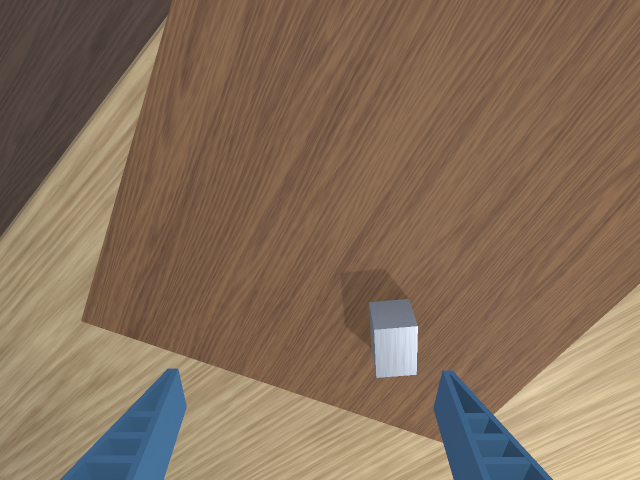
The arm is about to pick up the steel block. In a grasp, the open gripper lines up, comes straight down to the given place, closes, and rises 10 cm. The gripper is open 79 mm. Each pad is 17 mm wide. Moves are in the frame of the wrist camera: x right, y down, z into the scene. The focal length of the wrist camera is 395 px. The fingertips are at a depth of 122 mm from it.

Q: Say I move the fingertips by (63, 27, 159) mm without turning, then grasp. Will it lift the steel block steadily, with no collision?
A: Yes
